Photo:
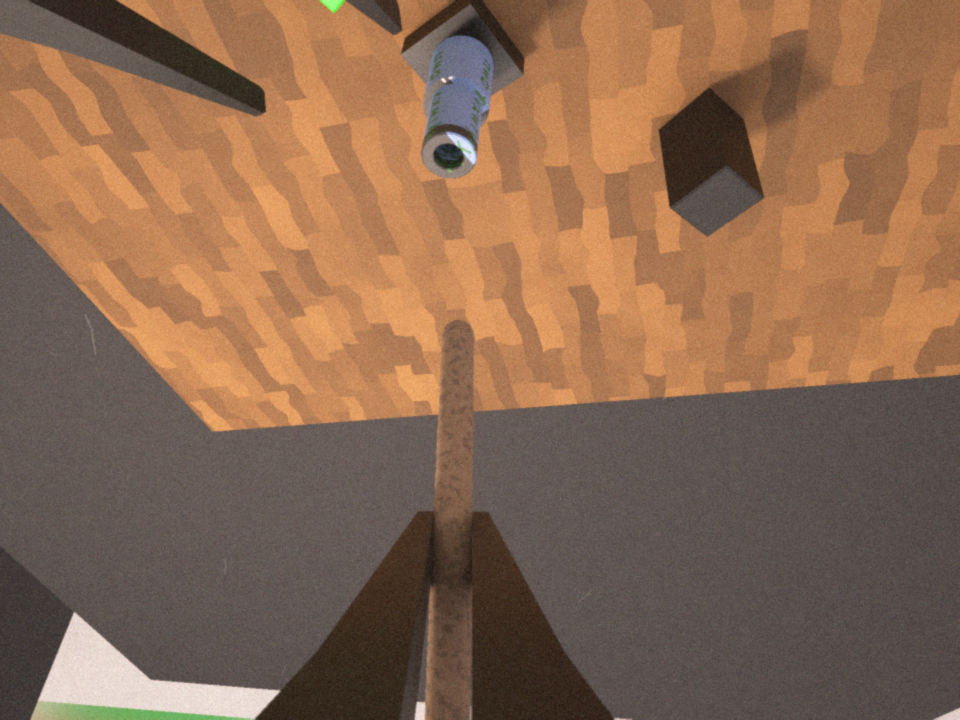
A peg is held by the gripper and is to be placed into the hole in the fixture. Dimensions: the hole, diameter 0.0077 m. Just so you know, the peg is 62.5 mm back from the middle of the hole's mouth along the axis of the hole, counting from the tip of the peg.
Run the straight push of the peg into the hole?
Not yet. Tilt the peg's back end 4° left, pivoting on its tip. Move the peg 6.9 mm left and 8.5 mm farther from the camera. Then guide it straight in.
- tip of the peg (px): [458, 324]
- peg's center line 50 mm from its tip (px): [451, 571]
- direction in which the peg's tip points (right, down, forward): [0.00, -0.78, 0.62]
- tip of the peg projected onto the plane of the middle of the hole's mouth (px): [479, 132]
